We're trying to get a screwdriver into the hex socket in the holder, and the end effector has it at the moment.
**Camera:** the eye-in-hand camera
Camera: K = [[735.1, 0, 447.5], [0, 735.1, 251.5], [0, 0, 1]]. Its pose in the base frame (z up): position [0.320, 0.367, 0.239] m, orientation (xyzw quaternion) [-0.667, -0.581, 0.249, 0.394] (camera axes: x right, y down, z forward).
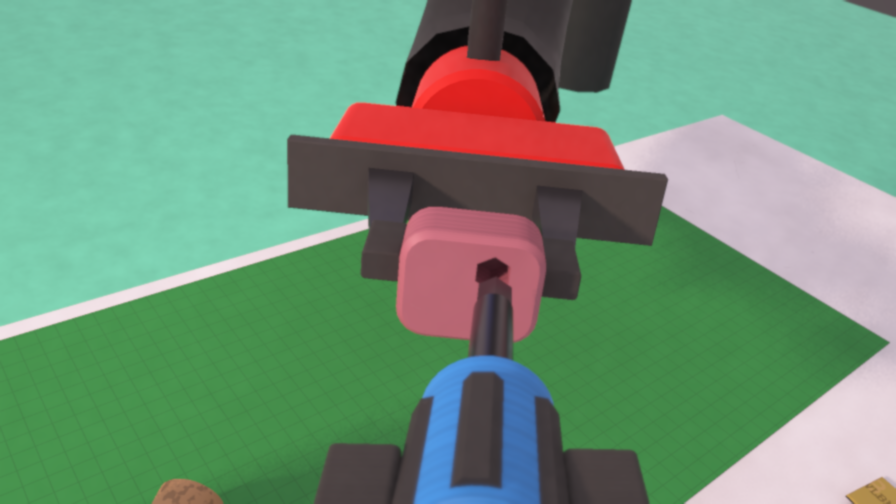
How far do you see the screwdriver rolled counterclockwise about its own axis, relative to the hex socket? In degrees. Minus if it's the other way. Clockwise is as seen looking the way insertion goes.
1.2
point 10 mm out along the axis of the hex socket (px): (493, 294)
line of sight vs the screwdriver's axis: 23.7°
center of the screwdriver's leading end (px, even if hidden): (494, 293)
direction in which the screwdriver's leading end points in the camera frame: [0.08, -0.35, 0.93]
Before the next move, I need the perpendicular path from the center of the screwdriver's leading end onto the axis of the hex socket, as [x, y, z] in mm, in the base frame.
[0.2, 0.0, -1.4]
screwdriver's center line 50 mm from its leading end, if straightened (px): (496, 441)
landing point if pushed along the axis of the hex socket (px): (493, 269)
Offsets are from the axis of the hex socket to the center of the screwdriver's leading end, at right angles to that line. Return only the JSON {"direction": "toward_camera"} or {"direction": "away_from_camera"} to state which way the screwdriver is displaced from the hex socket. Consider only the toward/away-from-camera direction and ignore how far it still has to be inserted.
{"direction": "toward_camera"}
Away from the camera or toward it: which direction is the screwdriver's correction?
Away from the camera.
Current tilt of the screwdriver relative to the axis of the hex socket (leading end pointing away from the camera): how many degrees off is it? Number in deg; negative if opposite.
6.4
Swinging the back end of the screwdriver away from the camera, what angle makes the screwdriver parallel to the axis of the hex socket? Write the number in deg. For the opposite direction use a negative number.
6.4
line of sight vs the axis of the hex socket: 28.6°
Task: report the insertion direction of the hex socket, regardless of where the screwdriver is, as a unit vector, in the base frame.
[-0.96, 0.26, -0.13]
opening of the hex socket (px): (492, 274)
